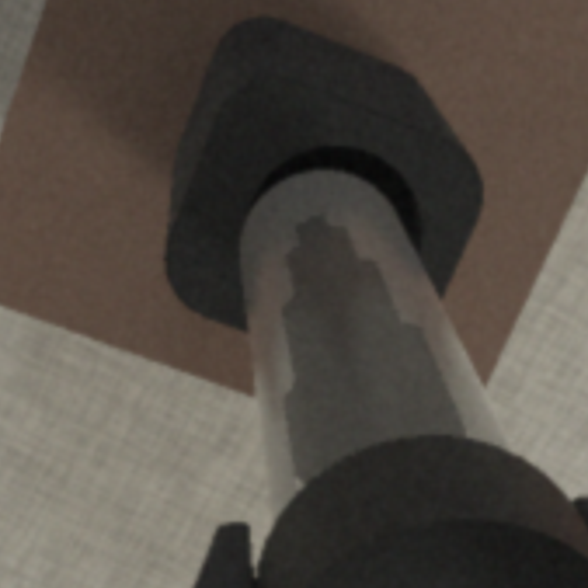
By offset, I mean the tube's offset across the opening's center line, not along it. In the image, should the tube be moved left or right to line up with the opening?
Right

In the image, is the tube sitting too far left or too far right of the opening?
Left

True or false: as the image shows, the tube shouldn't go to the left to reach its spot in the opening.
True
